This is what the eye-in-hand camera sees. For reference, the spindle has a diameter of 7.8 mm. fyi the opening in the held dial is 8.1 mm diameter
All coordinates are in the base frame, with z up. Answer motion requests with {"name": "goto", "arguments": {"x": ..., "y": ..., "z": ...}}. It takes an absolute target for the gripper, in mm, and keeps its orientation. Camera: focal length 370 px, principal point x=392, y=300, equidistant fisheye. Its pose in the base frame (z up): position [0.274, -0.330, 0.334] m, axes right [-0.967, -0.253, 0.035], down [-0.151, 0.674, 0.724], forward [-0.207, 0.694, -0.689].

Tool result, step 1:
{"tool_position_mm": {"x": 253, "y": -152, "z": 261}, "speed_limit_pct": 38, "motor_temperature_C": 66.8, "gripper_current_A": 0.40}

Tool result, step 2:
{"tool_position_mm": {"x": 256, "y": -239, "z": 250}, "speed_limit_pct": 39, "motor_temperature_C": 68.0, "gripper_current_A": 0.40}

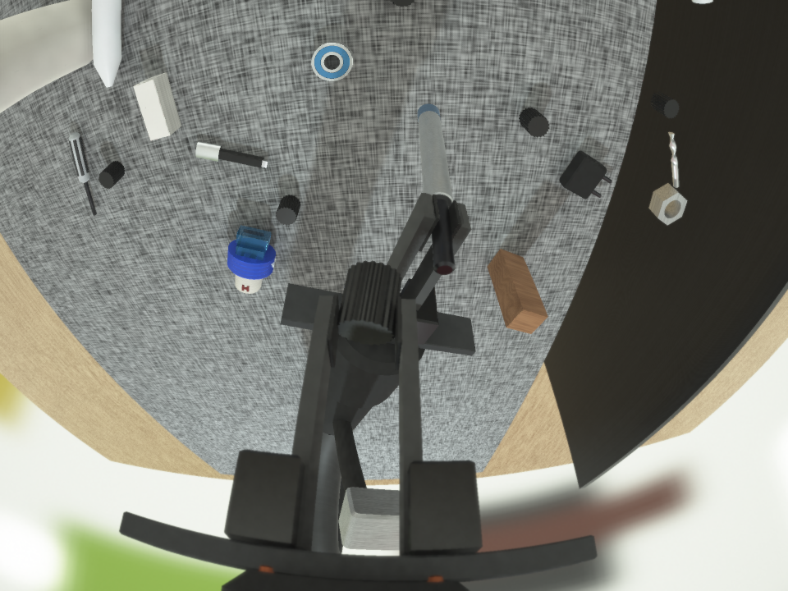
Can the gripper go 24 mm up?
{"name": "goto", "arguments": {"x": 256, "y": -239, "z": 274}}
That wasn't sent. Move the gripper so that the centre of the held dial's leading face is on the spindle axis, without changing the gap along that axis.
{"name": "goto", "arguments": {"x": 232, "y": -248, "z": 252}}
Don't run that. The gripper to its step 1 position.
{"name": "goto", "arguments": {"x": 253, "y": -152, "z": 261}}
